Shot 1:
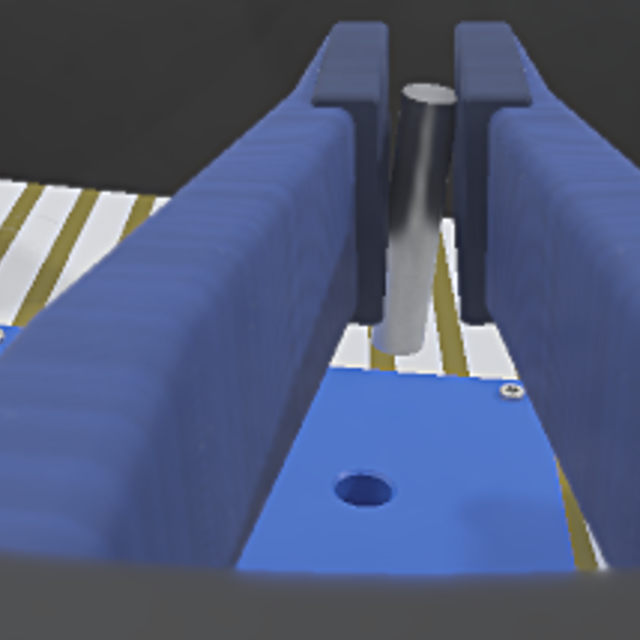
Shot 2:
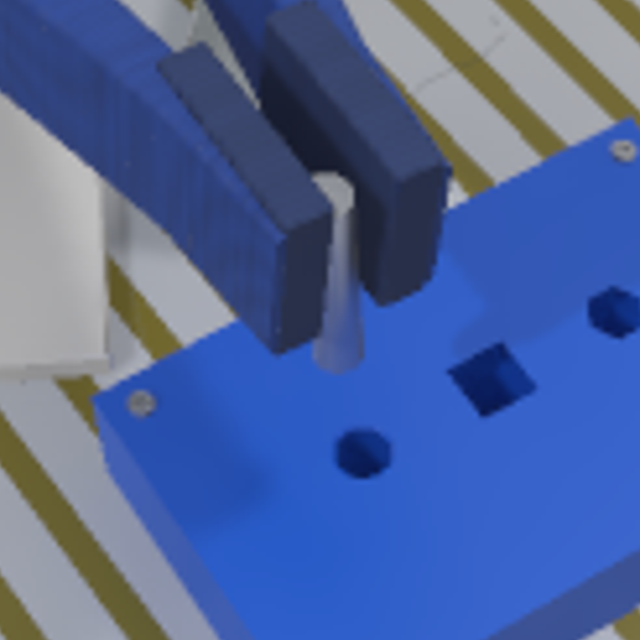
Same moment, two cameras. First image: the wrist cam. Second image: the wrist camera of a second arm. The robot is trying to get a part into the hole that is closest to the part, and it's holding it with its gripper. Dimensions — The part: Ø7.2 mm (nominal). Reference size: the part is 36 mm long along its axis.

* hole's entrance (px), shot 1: [364, 487]
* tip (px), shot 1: [396, 341]
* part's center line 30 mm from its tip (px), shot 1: [425, 136]
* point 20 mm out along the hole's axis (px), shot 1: [374, 372]
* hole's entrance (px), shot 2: [362, 450]
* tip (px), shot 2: [338, 351]
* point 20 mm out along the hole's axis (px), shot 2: [363, 379]
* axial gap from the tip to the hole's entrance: 26.5 mm
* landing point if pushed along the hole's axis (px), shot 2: [340, 447]
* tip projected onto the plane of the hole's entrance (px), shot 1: [381, 497]
